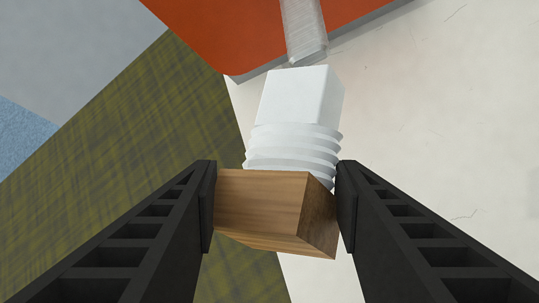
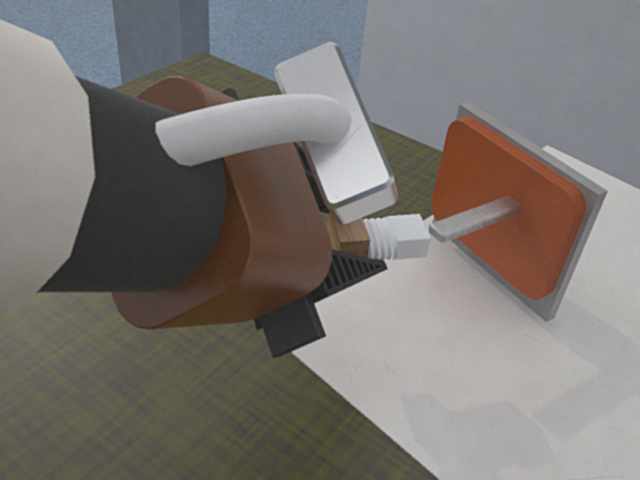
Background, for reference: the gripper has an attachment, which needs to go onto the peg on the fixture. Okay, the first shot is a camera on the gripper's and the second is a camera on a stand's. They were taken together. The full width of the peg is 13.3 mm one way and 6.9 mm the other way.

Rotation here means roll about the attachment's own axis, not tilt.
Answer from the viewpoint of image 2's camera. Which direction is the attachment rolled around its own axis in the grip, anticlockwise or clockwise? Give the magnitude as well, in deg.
anticlockwise, 29 deg

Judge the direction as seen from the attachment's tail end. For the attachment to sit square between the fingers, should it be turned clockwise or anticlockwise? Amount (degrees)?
clockwise, 29 deg

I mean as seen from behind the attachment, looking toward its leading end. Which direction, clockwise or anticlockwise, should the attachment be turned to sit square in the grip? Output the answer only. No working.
clockwise

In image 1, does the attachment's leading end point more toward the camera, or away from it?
away

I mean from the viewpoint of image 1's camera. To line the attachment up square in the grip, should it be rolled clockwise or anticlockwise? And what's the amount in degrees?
clockwise, 29 deg
